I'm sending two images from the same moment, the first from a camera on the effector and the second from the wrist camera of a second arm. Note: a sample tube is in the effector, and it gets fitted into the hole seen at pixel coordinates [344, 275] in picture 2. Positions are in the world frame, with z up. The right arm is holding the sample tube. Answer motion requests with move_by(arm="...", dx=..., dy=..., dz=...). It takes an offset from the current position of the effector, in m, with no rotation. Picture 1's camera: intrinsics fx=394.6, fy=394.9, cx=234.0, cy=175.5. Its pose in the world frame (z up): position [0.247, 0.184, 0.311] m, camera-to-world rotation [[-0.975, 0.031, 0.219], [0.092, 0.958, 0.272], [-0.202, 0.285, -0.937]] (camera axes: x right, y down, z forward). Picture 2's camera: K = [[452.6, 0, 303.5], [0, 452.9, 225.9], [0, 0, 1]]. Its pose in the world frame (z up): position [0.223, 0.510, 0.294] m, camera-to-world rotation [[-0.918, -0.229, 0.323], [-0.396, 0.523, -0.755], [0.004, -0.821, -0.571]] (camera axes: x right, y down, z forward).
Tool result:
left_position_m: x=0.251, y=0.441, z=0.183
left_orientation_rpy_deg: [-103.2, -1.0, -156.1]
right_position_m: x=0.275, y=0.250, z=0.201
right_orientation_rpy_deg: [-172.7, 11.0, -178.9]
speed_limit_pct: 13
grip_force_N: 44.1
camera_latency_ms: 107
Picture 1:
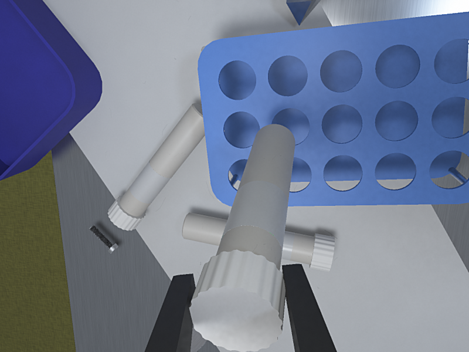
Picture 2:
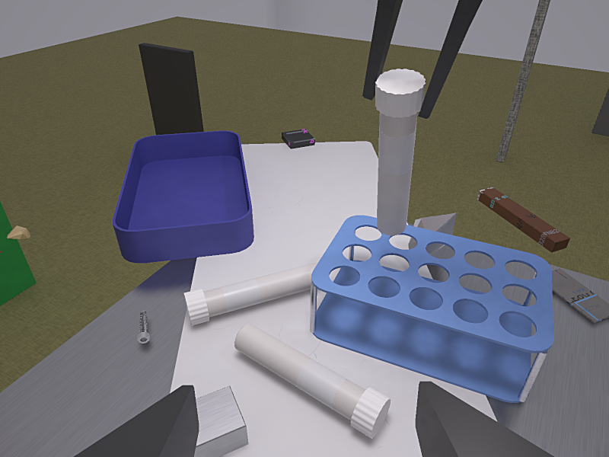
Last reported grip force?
44.1 N
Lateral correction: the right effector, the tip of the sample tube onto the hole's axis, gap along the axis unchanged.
move_by(arm="right", dx=0.025, dy=0.029, dz=0.000)
